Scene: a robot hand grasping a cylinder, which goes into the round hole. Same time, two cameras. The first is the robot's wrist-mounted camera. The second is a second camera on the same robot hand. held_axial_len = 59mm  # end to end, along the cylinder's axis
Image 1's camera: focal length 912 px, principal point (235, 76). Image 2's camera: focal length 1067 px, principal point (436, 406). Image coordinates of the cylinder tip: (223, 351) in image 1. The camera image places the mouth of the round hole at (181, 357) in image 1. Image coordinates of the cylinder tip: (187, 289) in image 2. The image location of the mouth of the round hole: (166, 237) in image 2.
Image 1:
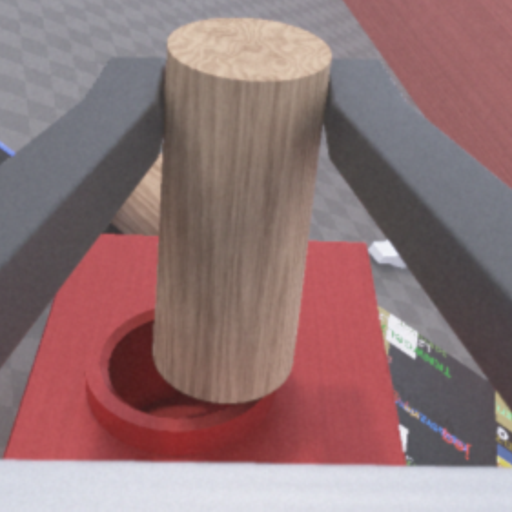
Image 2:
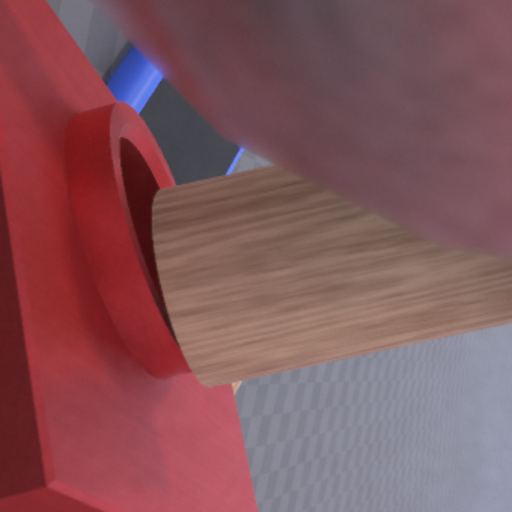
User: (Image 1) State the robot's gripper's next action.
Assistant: Swing the cylinder's back end 3° left, pivoting on its leading end. Move the cylinder 7 mm left. Then slide it straight in.
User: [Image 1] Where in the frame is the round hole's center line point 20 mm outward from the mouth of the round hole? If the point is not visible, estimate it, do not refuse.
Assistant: (181, 265)
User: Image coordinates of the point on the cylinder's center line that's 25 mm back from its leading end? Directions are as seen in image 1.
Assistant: (233, 234)
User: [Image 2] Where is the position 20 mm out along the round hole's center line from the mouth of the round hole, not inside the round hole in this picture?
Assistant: (319, 195)
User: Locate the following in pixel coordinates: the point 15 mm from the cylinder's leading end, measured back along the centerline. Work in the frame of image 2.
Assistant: (304, 264)
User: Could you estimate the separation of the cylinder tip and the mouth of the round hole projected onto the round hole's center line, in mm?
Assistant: 1 mm
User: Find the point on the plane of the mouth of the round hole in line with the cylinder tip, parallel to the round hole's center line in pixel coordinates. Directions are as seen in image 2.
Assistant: (178, 291)
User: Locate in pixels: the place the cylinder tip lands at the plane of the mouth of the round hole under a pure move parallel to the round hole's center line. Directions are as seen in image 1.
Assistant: (223, 356)
